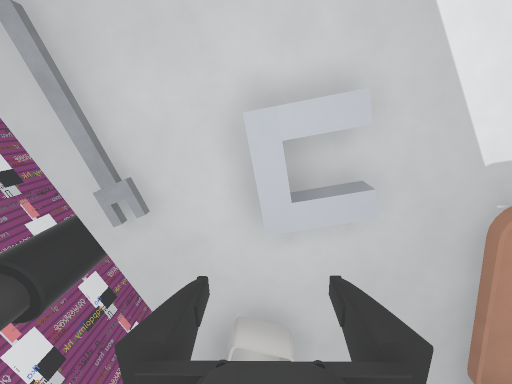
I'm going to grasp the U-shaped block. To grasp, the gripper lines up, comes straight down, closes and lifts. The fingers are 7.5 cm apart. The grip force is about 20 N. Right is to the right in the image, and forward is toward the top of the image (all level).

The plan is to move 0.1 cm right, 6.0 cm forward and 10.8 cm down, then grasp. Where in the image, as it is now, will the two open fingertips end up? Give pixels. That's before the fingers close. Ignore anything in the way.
(230, 161) and (308, 159)

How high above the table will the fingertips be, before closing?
1.6 cm

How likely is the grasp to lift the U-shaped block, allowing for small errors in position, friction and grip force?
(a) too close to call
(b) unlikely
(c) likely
c

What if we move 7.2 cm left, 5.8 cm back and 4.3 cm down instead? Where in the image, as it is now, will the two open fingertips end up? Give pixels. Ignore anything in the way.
(141, 308) and (226, 308)

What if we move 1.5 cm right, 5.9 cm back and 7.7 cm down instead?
(244, 285) and (320, 285)
